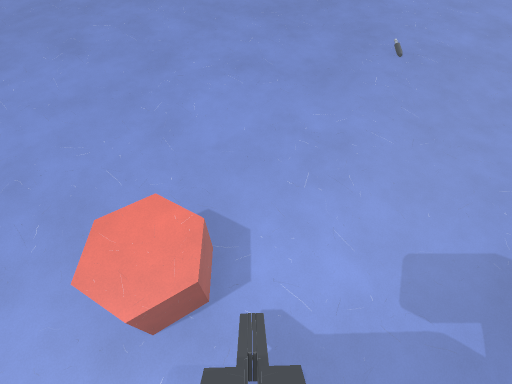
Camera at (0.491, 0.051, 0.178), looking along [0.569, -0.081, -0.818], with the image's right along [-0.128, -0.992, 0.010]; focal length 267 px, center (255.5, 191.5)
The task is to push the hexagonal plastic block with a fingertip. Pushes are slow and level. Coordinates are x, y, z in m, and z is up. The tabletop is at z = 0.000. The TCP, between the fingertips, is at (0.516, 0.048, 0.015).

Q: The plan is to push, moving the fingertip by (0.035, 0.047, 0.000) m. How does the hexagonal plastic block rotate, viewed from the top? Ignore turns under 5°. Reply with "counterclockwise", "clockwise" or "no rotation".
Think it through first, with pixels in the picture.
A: The push goes from (251, 324) to (169, 272).
In the picture, it goes mostly left.
The center of mass is at (154, 262). Projected to the push's height, it's at (157, 266).
The push's line passes through the center of mass.
Pushing left, through the center of mass, slides it with almost no turn.
Answer: no rotation
